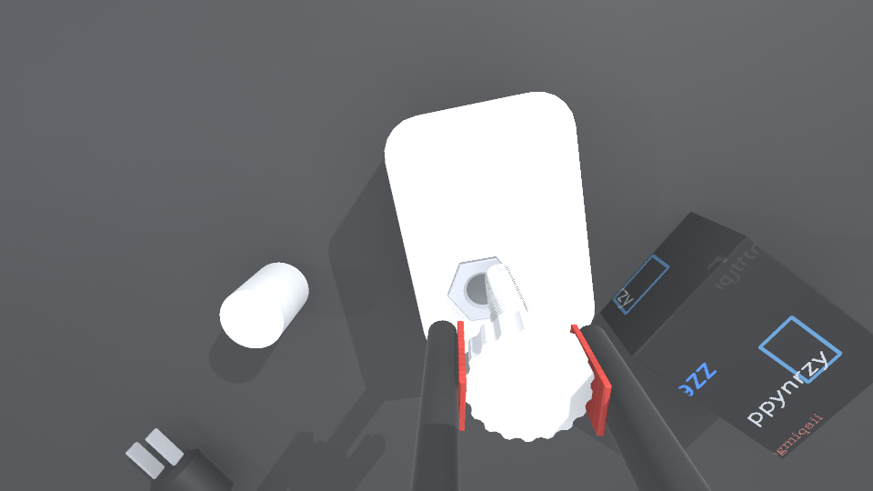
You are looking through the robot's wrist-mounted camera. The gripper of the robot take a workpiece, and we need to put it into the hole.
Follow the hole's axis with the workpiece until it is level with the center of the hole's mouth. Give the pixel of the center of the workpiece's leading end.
[499, 274]
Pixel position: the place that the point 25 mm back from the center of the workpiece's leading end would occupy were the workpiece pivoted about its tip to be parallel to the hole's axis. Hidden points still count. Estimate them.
[511, 315]
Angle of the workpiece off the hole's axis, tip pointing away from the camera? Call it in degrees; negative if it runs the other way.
0
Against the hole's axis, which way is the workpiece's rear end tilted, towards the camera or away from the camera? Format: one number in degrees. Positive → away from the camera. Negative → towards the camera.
0
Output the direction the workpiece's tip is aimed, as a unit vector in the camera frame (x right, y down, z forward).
[0.05, -0.29, 0.96]
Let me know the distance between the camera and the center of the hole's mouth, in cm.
14.1 cm
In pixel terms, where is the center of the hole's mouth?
[483, 290]
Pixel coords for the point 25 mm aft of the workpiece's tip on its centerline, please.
[510, 315]
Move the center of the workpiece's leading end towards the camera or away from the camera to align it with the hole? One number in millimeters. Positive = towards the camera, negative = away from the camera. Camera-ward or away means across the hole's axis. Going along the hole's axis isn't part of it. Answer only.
-4.1
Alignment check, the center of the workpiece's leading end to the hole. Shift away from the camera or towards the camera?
Away
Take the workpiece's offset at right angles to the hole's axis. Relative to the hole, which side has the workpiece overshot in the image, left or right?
Right
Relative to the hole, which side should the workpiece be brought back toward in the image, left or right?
Left
